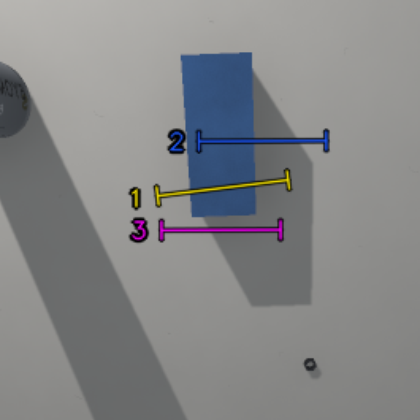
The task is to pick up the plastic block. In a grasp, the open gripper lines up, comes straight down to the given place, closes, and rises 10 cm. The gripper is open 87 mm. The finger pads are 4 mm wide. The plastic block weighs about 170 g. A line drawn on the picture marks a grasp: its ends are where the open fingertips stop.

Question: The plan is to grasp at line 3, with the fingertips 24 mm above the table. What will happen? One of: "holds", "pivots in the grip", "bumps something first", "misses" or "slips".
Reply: misses
